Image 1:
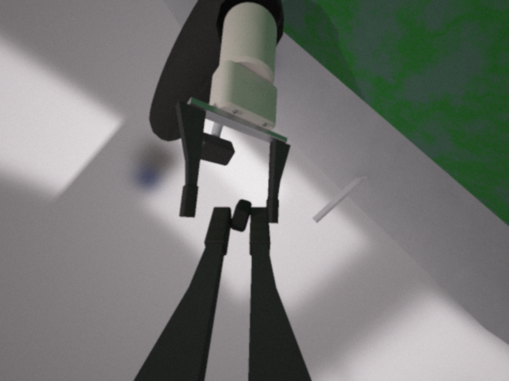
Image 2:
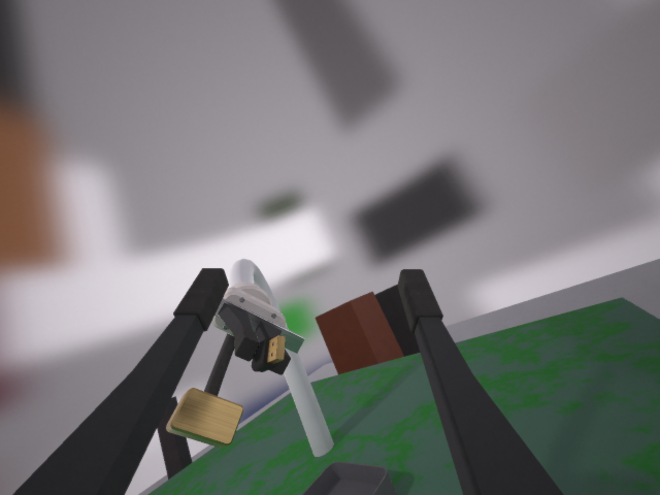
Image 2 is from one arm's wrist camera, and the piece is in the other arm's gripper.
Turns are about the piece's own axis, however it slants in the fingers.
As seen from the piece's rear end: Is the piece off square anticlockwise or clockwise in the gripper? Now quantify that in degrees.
clockwise, 16 degrees
